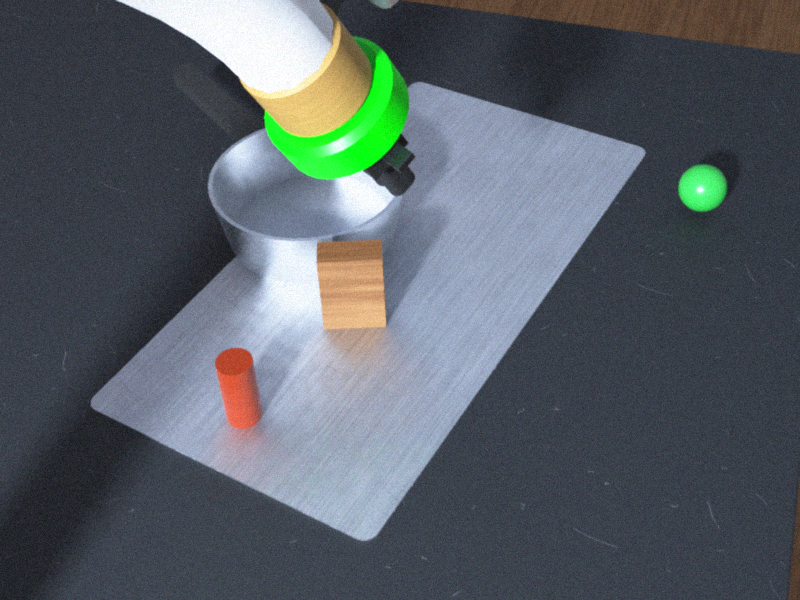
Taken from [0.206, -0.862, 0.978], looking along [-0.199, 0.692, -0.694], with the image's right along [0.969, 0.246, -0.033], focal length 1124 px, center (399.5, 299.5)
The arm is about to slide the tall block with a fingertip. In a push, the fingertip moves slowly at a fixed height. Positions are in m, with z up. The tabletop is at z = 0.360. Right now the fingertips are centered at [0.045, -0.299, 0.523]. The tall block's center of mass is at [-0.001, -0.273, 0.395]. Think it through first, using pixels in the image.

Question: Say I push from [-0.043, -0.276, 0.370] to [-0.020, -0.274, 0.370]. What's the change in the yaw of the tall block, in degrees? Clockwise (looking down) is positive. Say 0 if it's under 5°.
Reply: Center of mass: [352, 285]
Path: [301, 303] to [329, 306]
The line of the push goes through the center of mass.
That leaves almost no lever to turn it.
Answer: 0
